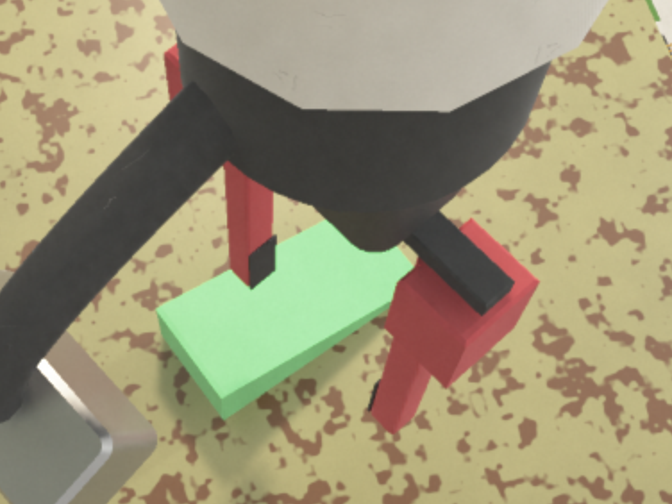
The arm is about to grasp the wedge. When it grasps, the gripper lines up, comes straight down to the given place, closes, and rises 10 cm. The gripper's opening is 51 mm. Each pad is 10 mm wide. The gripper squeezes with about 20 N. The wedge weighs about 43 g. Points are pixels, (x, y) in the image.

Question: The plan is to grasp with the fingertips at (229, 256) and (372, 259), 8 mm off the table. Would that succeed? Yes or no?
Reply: No
